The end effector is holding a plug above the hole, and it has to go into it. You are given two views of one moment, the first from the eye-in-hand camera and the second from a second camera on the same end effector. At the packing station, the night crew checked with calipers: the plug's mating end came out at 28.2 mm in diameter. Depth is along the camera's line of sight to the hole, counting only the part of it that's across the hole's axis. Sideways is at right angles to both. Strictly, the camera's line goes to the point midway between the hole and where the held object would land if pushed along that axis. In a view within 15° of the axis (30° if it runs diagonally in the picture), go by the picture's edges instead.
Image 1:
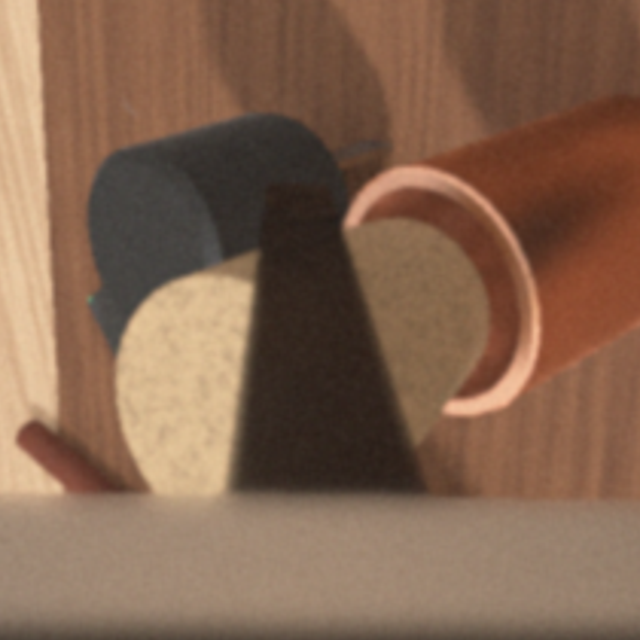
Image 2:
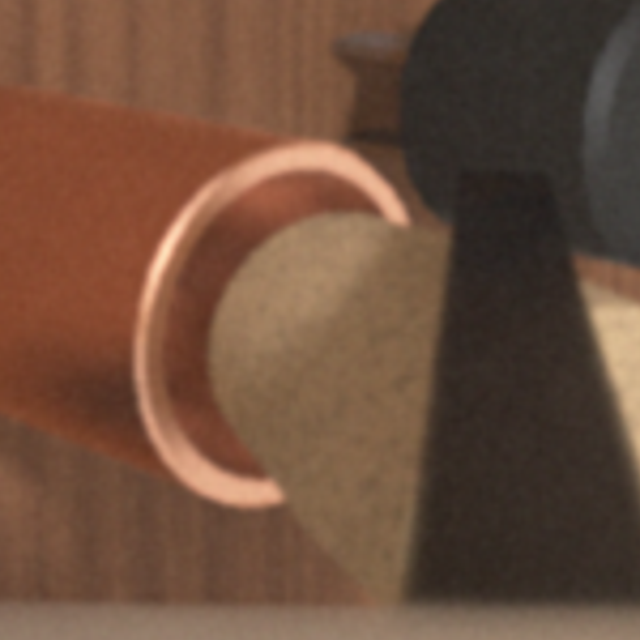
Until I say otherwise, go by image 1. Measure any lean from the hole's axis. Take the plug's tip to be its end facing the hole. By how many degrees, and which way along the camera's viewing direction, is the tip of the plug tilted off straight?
14° away from the camera

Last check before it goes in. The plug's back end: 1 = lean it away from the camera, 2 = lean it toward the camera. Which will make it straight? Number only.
1

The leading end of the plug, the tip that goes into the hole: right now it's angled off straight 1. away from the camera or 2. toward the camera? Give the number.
1
